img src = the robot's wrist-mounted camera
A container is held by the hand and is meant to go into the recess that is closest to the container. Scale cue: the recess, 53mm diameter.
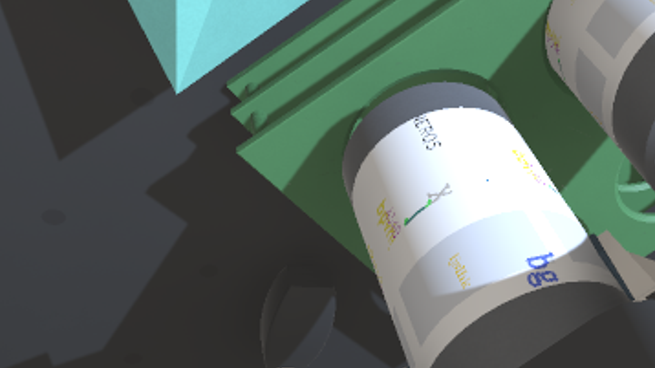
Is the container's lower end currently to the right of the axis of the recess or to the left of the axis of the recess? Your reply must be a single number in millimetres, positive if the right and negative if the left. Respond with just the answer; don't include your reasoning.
-2.0
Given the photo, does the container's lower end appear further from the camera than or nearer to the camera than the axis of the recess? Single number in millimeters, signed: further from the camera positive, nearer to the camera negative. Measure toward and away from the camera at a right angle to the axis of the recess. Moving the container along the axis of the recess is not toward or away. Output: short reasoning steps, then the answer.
Leading end at (428, 154), recess at (433, 151)
Gap along the axis ≈ 8.7 mm
Pushed straight in, it lands at (420, 138)
Its miss has a component of 17.2 px nearer to the camera
Scale that way ≈ 2.59 px/mm
Offset = 17.2 / 2.59 = 6.6 mm
=> -6.6
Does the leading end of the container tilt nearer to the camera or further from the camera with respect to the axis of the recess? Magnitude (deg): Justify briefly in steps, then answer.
If it were straight, the container would be seen about 39° from end-on
It's seen about 41° from end-on
Its rear end leans 41 - 39 = 2° further from the camera, so its leading end points nearer to the camera
=> nearer, 2°
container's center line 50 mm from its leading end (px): (488, 273)
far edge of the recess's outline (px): (460, 206)
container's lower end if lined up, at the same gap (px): (441, 167)
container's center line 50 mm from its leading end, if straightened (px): (483, 269)
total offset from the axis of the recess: 6.9 mm
